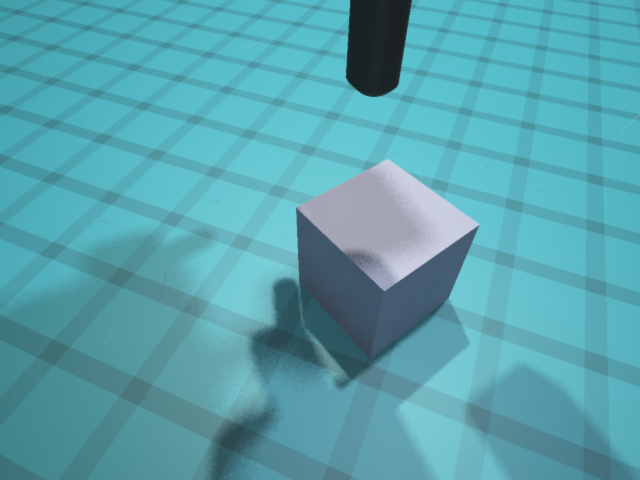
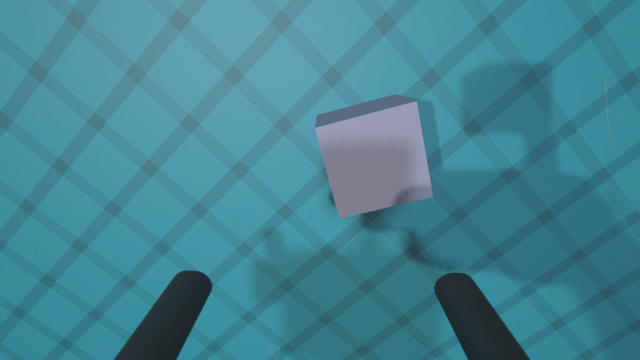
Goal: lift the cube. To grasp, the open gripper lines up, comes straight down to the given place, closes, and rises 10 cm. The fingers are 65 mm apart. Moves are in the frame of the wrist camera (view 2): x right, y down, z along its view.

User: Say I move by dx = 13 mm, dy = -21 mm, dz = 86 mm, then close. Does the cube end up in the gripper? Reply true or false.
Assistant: false
